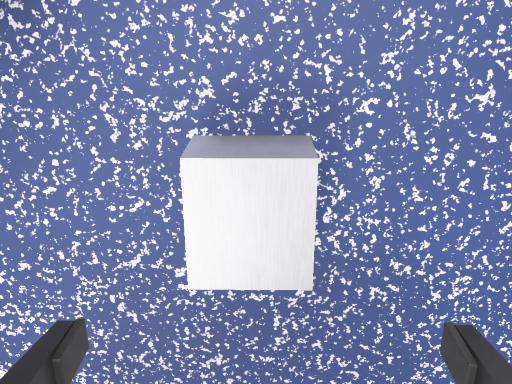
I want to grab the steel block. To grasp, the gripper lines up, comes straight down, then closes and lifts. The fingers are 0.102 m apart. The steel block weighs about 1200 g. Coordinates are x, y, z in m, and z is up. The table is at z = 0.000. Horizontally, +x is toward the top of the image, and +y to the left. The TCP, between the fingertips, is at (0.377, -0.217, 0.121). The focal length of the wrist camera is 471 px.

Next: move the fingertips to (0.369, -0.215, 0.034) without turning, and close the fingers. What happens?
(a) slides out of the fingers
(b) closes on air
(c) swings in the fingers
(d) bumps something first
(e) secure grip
e

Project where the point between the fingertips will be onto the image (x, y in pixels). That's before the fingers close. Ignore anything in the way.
(259, 229)
